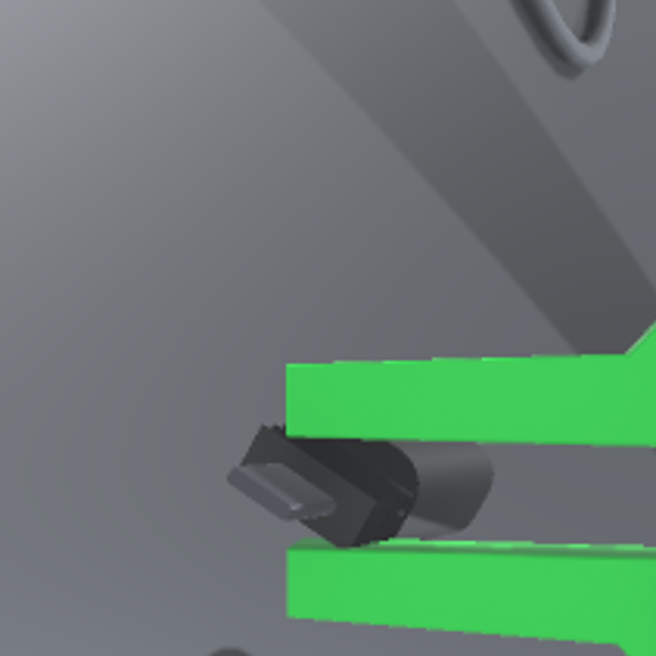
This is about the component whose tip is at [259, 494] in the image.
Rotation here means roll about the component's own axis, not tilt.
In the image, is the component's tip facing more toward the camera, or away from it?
toward

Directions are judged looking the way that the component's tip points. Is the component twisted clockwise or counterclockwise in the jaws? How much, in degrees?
counterclockwise, 30 degrees
